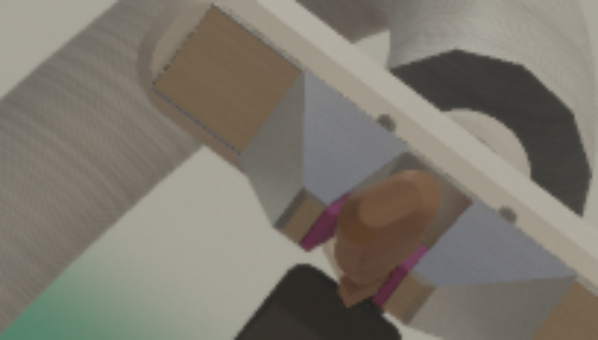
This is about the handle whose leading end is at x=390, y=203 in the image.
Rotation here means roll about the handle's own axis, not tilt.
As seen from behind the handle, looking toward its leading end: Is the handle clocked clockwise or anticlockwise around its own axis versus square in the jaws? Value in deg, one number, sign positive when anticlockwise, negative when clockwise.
26
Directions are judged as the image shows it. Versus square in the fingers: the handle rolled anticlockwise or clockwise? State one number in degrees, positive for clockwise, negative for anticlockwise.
26
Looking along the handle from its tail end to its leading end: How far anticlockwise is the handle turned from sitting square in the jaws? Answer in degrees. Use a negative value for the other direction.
26
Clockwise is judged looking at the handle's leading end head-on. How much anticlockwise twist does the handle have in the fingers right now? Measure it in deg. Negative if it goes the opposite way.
-26
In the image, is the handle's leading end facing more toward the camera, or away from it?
toward
